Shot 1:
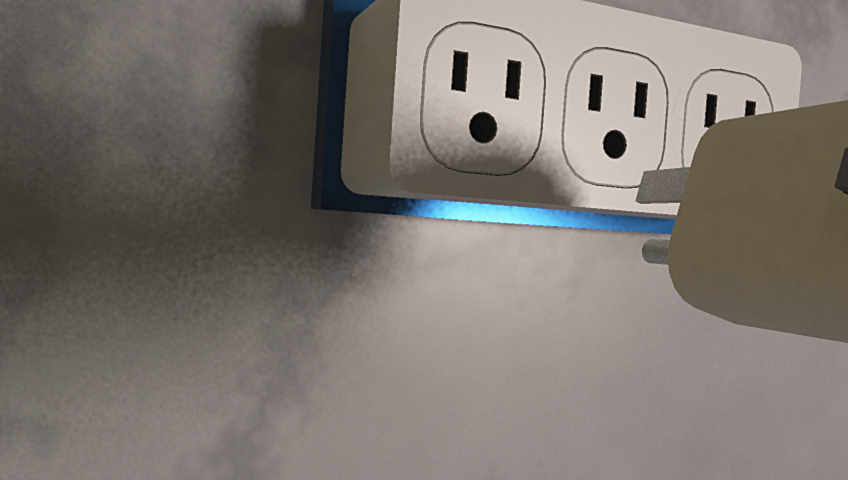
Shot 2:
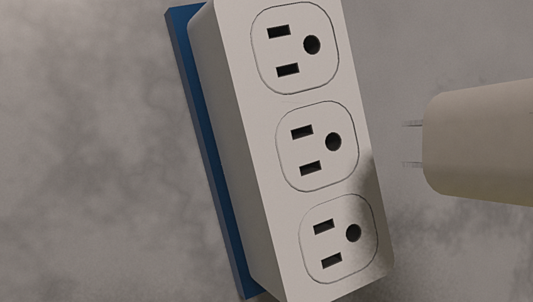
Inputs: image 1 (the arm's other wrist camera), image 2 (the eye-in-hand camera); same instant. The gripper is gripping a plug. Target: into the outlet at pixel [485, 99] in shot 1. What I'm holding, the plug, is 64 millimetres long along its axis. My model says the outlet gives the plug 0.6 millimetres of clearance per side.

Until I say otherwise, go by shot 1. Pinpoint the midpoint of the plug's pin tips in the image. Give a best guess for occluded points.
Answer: (657, 223)

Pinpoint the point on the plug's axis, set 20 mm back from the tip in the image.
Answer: (740, 223)

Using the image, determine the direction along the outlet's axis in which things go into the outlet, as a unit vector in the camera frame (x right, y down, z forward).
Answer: [-0.38, -0.05, 0.93]

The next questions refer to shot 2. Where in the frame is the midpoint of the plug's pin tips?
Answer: (421, 144)

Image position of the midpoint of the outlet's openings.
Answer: (340, 238)

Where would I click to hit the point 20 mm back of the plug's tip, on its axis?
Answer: (470, 143)

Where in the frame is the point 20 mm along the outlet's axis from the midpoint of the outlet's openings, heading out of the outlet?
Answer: (374, 252)

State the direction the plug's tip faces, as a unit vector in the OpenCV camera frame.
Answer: [-0.36, -0.01, 0.93]

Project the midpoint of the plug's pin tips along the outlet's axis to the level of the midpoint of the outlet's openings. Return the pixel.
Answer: (377, 143)

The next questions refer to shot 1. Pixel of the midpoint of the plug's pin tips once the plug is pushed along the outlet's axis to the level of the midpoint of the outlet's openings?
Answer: (589, 220)

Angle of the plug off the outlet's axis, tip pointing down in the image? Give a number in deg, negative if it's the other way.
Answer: 1

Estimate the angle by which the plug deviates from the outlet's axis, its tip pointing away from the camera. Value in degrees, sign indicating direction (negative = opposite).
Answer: -2

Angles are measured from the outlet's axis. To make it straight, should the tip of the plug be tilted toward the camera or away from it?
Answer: The tip should be tilted 2° away from the camera.

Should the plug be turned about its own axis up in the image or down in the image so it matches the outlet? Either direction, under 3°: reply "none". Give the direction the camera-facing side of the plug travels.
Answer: Down

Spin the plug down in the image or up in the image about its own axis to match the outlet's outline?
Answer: Down

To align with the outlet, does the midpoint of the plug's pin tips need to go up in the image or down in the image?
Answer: Up

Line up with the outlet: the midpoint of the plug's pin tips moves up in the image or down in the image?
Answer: Up

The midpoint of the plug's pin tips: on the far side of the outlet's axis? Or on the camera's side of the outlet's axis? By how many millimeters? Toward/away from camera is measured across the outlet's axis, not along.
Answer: 24.1 mm to the far side
